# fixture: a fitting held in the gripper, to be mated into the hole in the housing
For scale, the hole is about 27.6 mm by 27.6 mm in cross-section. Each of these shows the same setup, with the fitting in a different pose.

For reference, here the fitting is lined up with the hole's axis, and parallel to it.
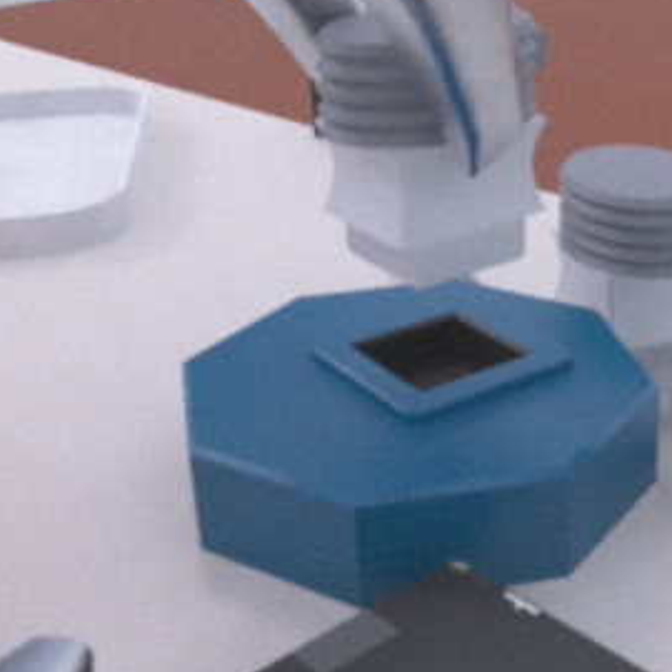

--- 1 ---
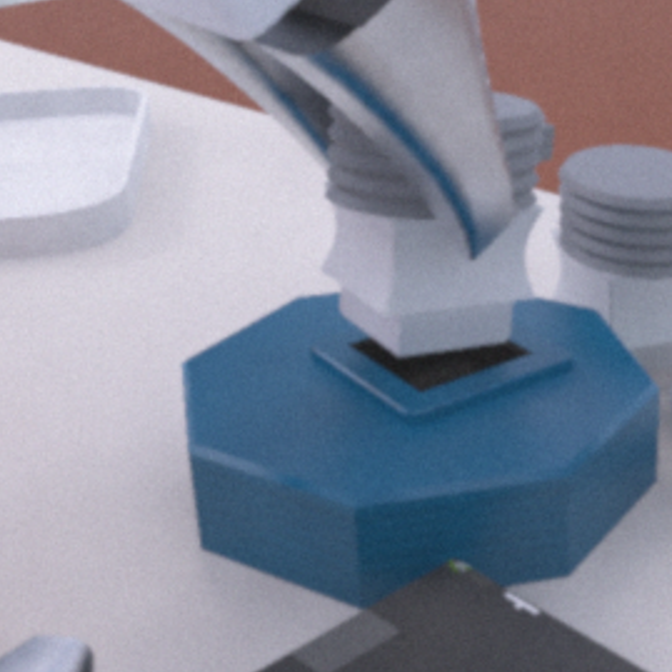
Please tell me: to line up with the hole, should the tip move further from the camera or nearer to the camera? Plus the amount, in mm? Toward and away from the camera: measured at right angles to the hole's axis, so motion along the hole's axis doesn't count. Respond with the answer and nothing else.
Nearer, 0.6 mm

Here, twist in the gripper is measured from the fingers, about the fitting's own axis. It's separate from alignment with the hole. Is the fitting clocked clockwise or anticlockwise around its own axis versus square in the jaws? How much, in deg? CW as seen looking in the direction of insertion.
Clockwise, 5°

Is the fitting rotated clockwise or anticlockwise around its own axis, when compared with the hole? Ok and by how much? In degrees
Clockwise, 5°

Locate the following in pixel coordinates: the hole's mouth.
(439, 348)

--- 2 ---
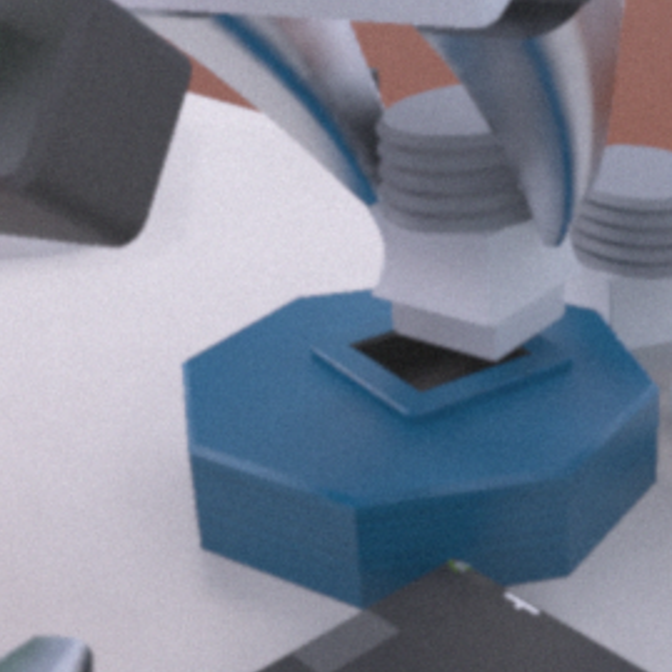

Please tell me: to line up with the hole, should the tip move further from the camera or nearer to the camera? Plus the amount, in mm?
Nearer, 5.4 mm

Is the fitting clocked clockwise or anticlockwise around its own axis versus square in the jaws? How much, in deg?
Clockwise, 3°

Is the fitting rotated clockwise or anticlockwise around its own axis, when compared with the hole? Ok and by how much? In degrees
Anticlockwise, 19°

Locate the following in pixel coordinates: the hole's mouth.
(439, 348)
